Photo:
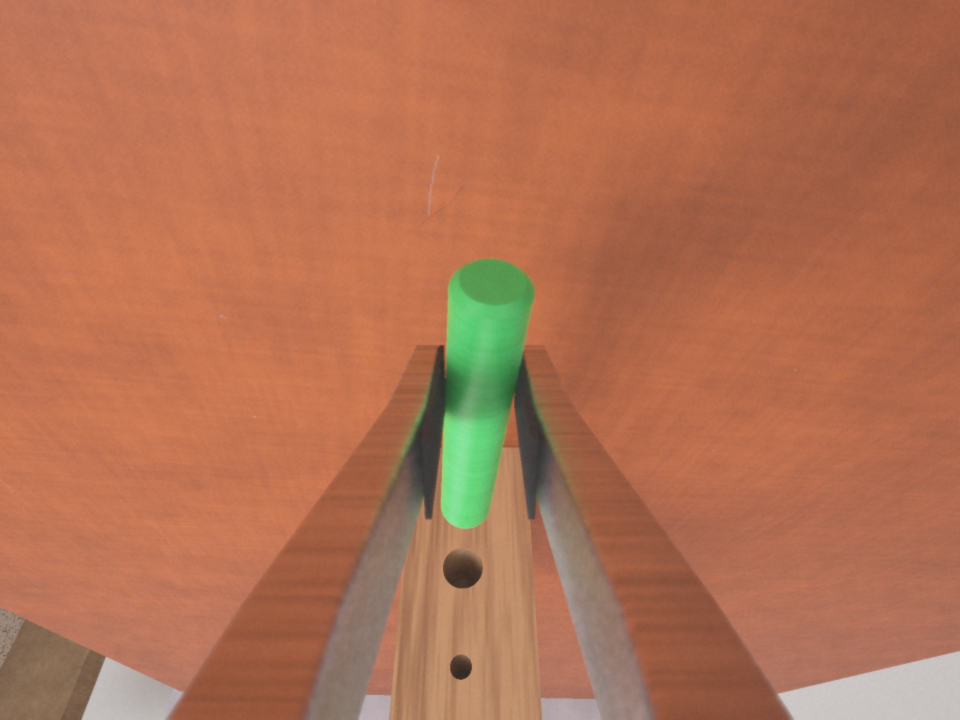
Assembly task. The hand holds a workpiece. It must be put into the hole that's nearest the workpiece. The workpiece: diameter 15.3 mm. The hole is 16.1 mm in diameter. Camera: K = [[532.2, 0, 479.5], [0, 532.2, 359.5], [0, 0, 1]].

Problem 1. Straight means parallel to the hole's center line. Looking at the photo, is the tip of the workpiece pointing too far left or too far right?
It's pointing too far left.
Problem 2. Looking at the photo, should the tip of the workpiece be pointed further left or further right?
It should be pointed further right.
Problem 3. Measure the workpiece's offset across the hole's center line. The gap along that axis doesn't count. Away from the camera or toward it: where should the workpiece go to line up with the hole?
Away from it
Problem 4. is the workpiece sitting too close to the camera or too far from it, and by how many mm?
too close to the camera, 0.6 mm
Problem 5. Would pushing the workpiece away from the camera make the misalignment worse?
No
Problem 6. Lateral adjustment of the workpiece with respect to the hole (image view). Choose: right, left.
Left
